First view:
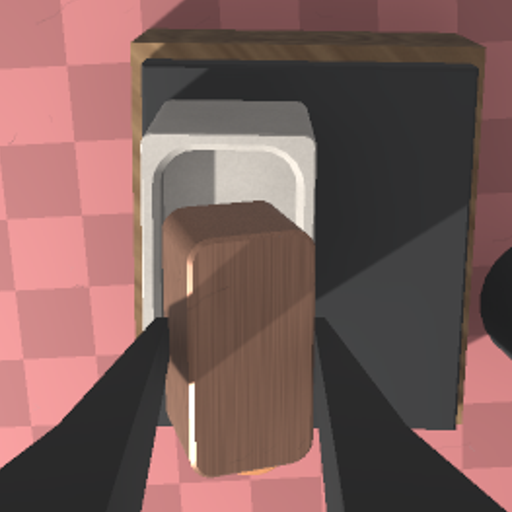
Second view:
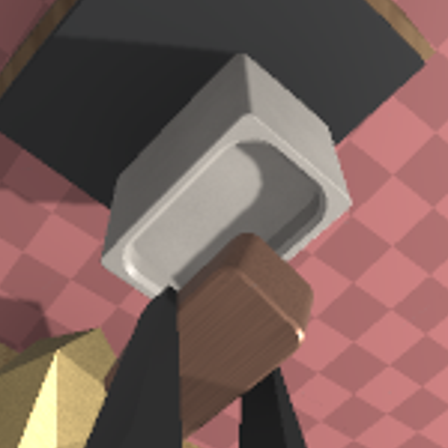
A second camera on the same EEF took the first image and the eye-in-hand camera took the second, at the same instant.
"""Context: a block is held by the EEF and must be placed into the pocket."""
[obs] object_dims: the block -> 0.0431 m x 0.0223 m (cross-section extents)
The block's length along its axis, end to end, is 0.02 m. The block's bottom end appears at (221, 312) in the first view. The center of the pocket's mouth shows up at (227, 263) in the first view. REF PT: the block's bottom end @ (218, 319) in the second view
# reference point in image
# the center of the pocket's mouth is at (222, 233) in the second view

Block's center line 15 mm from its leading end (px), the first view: (244, 344)
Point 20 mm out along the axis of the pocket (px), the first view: (224, 295)
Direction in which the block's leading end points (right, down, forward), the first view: [-0.31, -0.21, 0.93]
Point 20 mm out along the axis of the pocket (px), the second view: (223, 278)
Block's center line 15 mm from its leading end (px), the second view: (203, 351)
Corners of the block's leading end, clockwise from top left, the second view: (129, 341), (248, 228), (317, 295), (192, 399)
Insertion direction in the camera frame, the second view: [0.00, -0.61, 0.79]
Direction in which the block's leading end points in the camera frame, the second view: [0.23, -0.42, 0.88]
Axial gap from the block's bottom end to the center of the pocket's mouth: 33.6 mm
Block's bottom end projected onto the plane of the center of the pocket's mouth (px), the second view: (217, 237)
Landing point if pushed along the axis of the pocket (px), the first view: (228, 255)

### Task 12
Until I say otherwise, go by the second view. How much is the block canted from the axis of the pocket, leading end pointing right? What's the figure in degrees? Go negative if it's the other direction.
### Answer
13

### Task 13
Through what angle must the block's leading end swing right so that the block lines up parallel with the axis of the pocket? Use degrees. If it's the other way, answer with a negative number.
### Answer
-13

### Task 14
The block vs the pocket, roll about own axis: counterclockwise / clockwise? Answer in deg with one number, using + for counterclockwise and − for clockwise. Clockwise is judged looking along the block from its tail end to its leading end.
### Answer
1

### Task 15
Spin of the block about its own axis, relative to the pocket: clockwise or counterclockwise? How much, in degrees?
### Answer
1 degree counterclockwise

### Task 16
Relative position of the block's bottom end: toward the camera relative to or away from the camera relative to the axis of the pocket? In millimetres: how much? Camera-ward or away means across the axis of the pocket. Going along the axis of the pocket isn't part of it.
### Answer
1.3 mm away

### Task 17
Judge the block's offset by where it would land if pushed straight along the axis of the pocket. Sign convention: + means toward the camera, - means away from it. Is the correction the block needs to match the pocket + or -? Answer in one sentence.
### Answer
The correction is +.

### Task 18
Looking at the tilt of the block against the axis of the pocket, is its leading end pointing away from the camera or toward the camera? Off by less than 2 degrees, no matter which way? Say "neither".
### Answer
Away

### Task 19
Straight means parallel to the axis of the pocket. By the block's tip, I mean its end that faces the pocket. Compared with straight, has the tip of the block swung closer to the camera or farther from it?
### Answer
farther

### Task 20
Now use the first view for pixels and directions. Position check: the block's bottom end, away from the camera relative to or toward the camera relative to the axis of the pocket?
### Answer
Toward

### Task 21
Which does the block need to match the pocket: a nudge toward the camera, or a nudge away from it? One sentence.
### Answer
It needs a nudge away from the camera.
